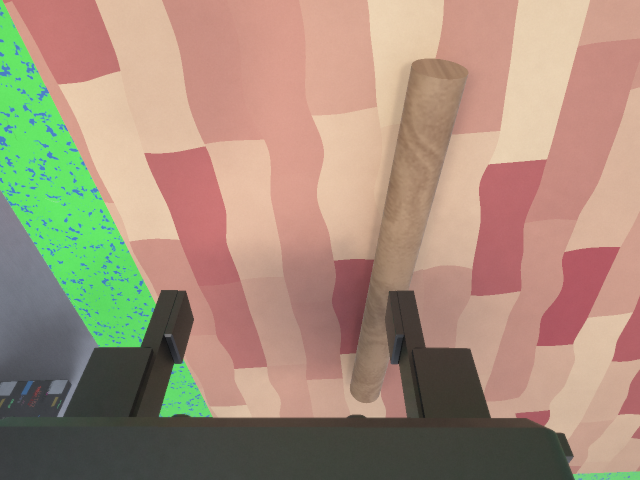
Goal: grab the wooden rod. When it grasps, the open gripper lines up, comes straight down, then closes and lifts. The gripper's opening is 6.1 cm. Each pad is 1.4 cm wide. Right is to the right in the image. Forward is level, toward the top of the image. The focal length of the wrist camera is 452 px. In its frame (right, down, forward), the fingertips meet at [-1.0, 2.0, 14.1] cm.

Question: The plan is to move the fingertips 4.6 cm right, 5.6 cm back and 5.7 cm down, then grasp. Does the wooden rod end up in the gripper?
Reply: Yes.

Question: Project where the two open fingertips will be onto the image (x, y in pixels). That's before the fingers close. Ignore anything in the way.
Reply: [331, 293] and [457, 293]

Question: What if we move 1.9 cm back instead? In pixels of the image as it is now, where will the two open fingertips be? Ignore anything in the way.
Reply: [200, 341] and [381, 341]

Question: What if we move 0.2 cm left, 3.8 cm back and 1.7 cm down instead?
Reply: [213, 335] and [367, 336]
